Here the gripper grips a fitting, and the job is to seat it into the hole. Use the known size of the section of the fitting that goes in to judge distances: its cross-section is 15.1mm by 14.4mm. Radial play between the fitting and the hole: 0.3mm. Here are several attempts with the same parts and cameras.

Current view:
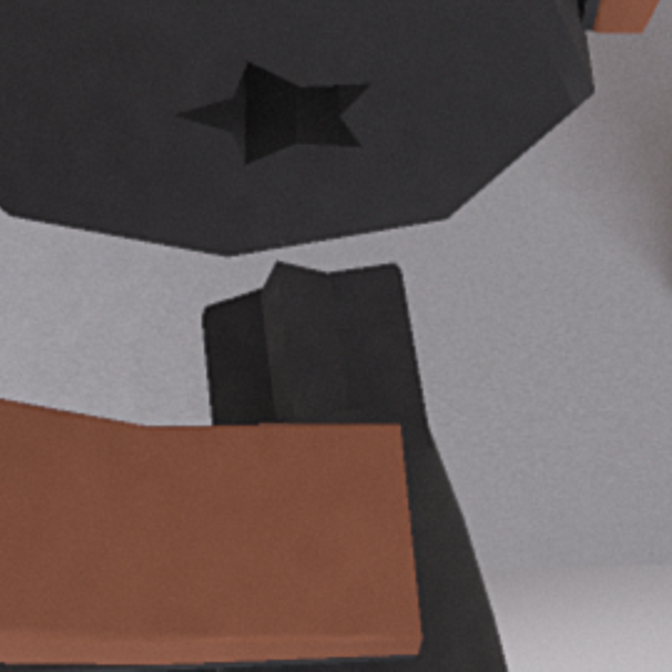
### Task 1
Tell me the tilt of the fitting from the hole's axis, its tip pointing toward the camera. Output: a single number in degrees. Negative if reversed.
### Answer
3
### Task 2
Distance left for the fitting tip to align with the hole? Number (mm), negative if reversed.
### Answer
1.9

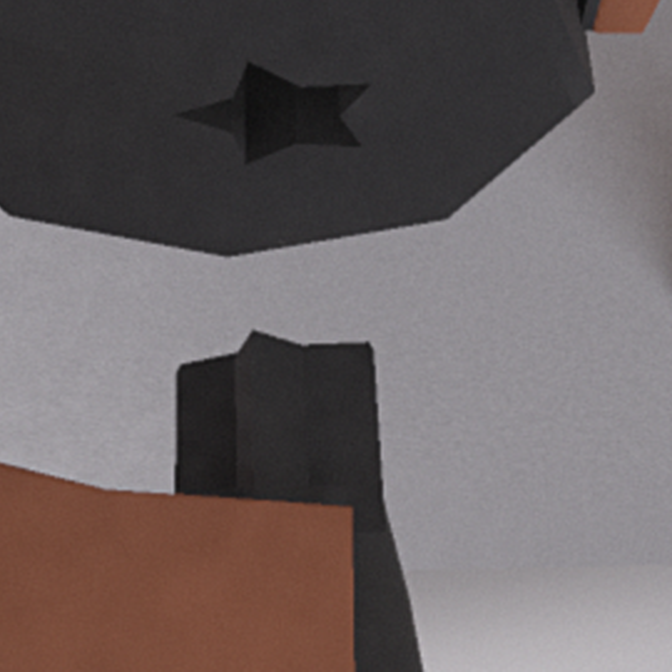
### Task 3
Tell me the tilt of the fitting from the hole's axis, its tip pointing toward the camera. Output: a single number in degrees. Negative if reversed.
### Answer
3
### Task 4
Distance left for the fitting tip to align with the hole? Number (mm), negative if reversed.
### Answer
-0.1
